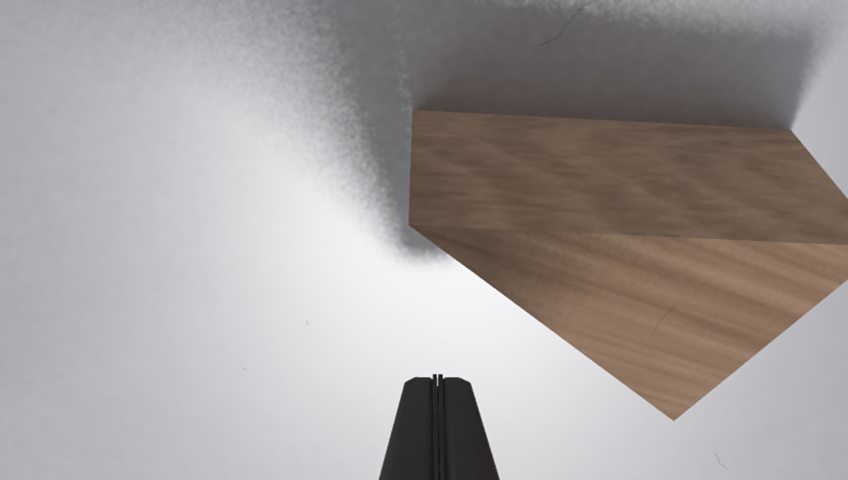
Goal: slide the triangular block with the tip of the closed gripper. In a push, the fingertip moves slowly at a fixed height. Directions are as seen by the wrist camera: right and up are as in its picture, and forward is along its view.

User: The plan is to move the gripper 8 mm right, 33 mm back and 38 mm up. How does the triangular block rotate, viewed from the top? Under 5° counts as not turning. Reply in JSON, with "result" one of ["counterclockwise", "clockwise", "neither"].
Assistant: {"result": "clockwise"}
